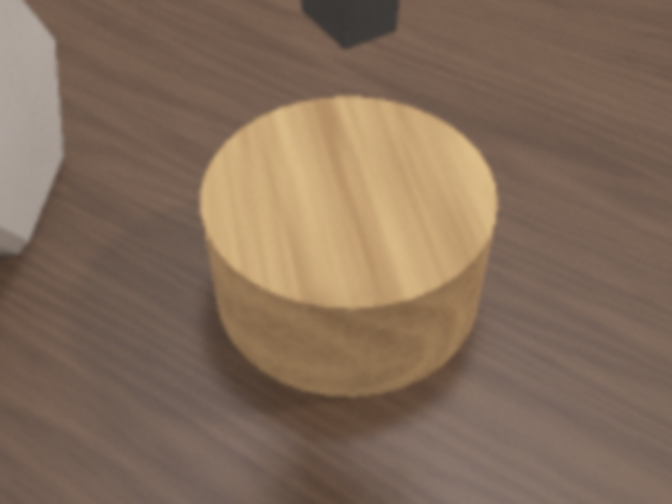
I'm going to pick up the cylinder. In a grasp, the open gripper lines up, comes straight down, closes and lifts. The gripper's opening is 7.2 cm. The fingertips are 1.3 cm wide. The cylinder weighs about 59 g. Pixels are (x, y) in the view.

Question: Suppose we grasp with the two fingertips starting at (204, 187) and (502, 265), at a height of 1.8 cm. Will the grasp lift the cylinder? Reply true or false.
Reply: true
